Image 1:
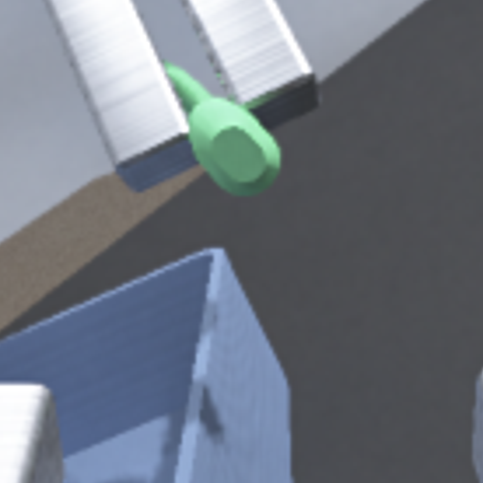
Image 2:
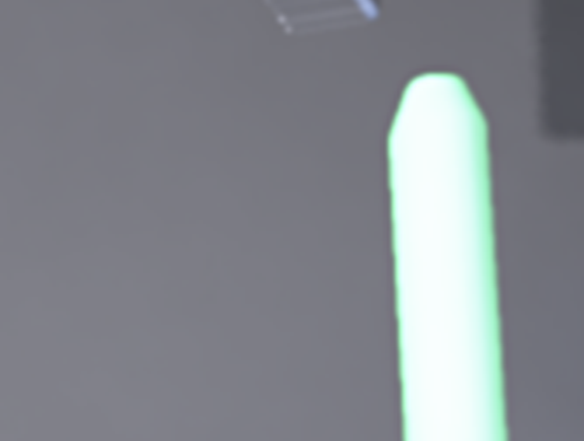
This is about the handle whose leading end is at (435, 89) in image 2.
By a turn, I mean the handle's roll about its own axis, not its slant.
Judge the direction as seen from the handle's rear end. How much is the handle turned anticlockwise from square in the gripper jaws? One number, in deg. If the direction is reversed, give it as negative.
-17
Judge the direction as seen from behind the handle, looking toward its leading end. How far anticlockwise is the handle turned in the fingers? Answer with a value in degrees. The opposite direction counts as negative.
-17
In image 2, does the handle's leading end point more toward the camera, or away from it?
Away
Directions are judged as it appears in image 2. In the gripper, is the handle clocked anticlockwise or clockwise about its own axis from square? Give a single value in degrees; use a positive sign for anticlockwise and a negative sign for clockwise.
-17
